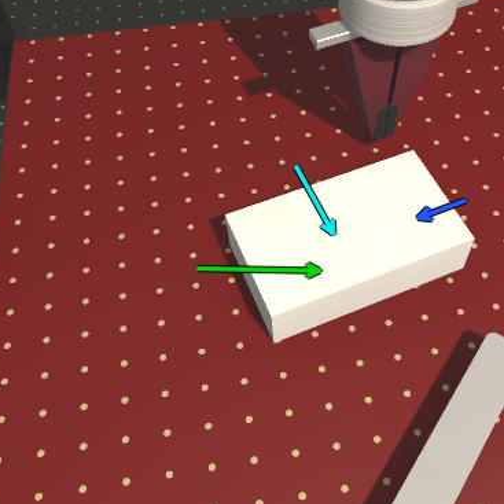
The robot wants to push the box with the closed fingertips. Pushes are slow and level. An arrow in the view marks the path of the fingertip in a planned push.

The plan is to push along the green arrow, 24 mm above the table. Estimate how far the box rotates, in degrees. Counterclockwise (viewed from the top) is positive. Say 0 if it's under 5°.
12
